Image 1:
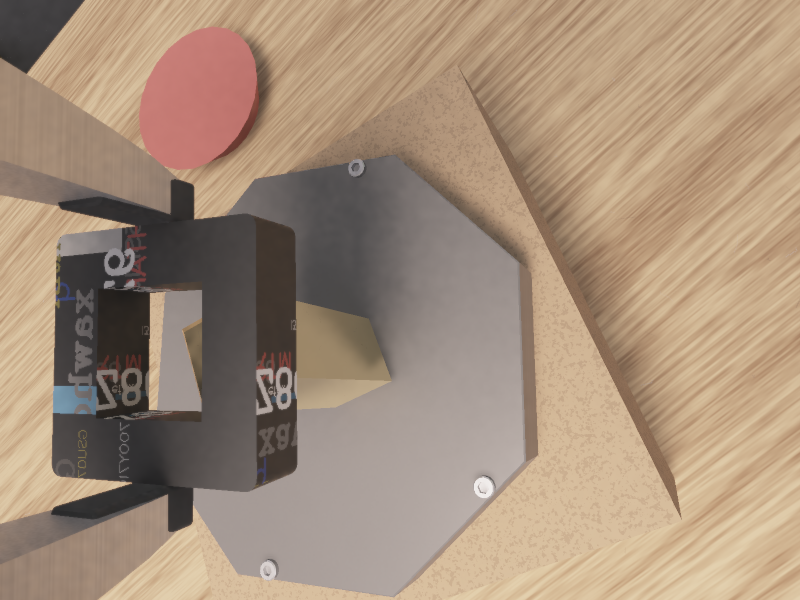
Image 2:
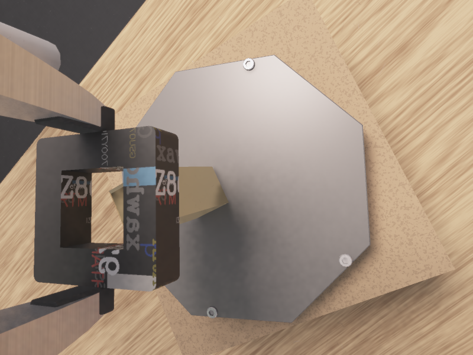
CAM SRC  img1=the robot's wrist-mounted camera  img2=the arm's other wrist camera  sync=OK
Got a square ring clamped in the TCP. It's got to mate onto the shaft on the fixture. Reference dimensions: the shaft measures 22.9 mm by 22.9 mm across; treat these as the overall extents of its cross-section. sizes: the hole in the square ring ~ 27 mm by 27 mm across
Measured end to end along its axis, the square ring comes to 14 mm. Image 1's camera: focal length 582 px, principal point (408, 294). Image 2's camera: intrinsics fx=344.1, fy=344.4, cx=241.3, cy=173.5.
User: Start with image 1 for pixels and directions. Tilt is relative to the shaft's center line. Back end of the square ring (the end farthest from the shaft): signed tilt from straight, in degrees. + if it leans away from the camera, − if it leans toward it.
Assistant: -3°
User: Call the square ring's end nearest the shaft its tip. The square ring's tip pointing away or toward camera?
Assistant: away
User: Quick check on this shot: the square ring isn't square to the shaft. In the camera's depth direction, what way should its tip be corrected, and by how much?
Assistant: Toward the camera, 3°
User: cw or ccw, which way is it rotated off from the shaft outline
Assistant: cw
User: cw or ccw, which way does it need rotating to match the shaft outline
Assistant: ccw
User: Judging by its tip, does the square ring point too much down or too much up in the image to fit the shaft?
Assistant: up
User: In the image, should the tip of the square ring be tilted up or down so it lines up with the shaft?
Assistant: down
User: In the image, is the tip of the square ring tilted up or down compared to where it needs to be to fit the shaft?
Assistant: up
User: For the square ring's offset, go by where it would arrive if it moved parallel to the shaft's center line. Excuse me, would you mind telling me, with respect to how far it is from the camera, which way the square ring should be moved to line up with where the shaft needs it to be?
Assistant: Farther from the camera
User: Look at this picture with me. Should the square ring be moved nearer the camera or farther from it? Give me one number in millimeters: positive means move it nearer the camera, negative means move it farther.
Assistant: -1 mm
